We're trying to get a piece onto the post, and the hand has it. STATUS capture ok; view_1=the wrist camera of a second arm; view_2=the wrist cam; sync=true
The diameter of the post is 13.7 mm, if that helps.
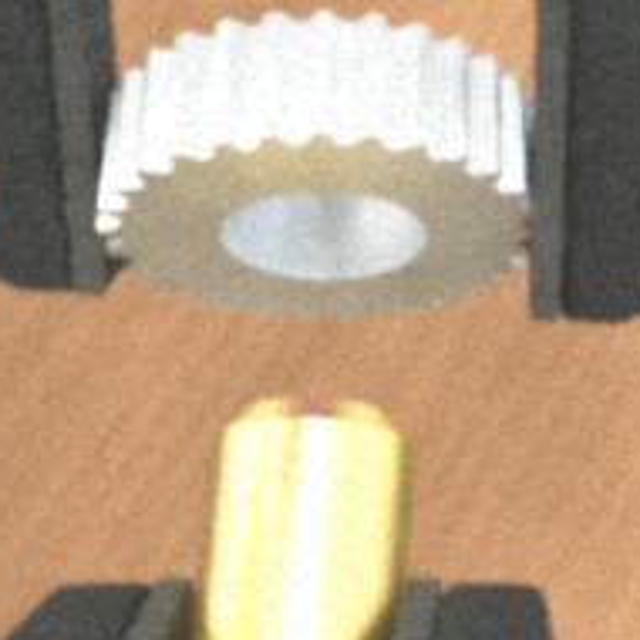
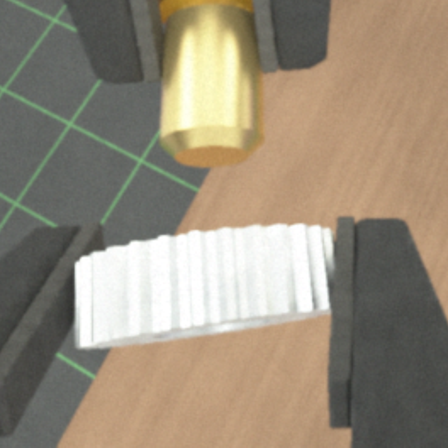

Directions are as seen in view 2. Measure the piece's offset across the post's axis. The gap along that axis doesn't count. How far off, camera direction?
1.9 mm too close to the camera.
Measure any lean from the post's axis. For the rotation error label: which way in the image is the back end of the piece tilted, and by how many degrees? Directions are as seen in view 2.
Right, 4°
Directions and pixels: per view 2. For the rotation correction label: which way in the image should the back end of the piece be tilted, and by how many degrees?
Left, 4°
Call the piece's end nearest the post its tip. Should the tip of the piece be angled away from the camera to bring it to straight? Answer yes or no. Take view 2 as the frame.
yes
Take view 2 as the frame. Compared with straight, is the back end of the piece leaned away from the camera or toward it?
Away from the camera
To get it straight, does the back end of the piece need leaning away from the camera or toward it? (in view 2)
Toward the camera
